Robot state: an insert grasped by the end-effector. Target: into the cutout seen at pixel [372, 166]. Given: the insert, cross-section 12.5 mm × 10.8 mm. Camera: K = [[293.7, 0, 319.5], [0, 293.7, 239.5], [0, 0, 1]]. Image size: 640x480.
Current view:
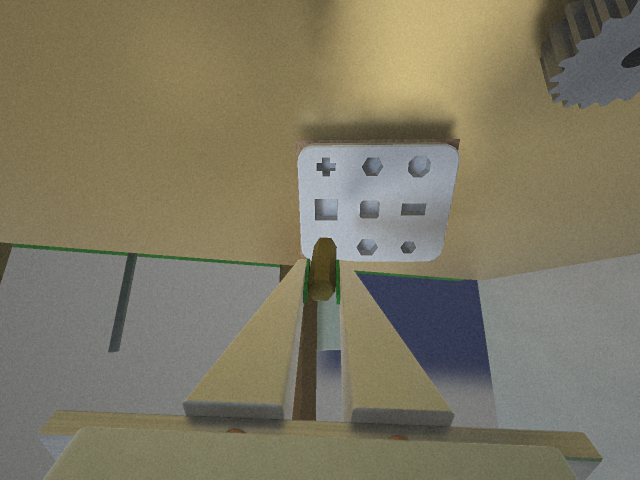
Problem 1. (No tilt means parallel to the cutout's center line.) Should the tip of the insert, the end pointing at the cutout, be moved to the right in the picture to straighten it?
No
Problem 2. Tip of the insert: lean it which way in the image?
Left
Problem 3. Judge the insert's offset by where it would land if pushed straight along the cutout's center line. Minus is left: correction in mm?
35 mm
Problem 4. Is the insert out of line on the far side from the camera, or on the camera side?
On the far side from the camera, 27 mm.
